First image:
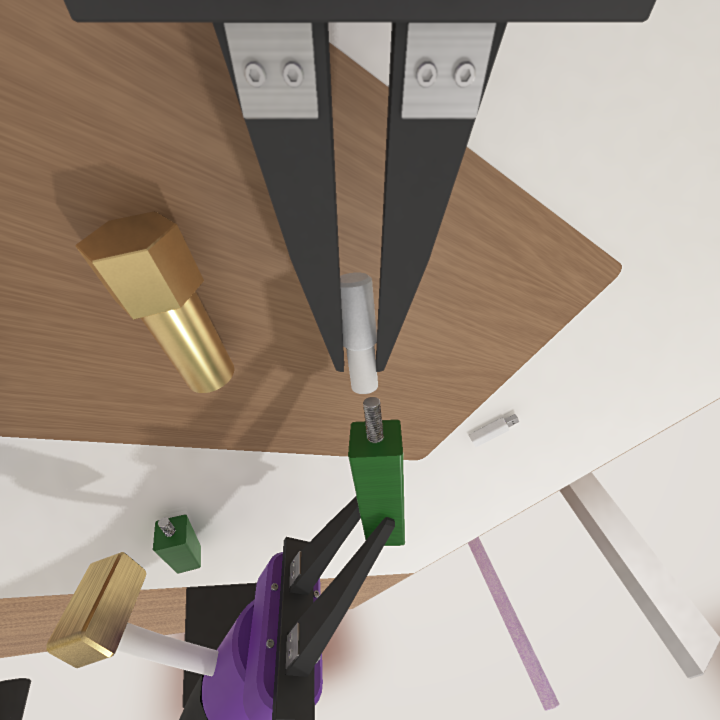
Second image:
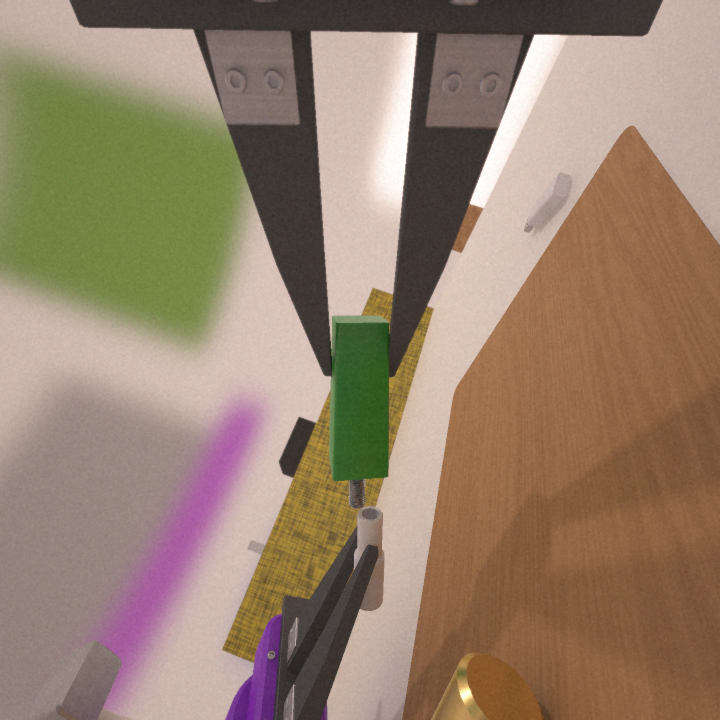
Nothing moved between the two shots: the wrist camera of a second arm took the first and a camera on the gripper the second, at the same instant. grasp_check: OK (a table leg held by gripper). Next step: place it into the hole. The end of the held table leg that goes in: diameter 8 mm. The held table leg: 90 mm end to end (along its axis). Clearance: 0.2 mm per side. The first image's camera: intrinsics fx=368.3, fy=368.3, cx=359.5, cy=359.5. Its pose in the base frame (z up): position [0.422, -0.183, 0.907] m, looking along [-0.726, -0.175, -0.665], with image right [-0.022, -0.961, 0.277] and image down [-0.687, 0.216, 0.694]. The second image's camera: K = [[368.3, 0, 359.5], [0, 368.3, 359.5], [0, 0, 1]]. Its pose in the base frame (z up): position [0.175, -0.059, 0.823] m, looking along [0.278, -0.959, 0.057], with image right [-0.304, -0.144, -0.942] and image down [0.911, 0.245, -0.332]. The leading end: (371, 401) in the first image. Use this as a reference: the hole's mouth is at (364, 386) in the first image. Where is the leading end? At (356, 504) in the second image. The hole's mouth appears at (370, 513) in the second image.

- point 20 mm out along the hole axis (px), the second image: (371, 476)
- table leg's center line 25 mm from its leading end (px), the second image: (357, 457)
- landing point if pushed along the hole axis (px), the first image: (370, 394)
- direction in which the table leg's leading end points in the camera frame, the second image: [-0.01, 0.97, 0.25]
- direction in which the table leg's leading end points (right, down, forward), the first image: [-0.10, -0.86, -0.50]
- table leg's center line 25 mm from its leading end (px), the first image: (376, 443)
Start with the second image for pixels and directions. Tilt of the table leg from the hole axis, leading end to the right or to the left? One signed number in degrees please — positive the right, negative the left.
0
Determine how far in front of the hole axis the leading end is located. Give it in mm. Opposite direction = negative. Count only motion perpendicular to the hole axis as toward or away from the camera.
-1.6
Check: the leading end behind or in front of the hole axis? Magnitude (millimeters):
1.6 mm behind
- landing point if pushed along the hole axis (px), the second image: (356, 511)
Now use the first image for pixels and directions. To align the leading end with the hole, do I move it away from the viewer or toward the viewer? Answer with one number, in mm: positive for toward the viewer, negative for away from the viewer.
-6.5
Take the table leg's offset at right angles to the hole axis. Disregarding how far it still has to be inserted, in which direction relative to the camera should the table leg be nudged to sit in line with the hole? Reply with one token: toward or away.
away
